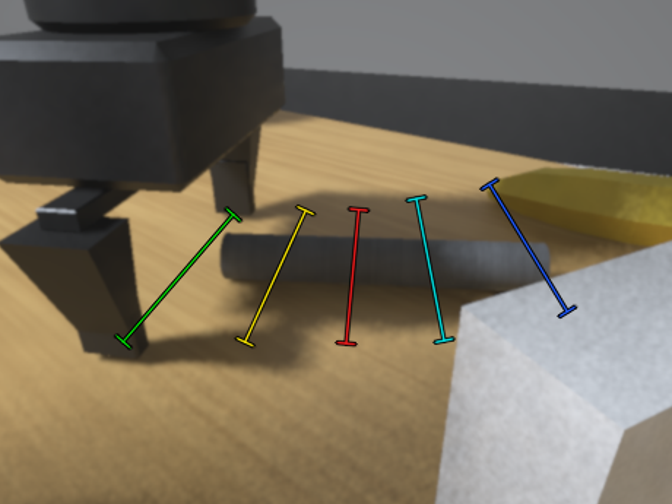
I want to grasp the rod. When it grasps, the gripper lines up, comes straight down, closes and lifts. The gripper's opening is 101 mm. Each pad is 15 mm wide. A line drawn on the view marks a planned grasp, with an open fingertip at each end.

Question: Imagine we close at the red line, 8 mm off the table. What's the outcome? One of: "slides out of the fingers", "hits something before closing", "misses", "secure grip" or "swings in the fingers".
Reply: secure grip
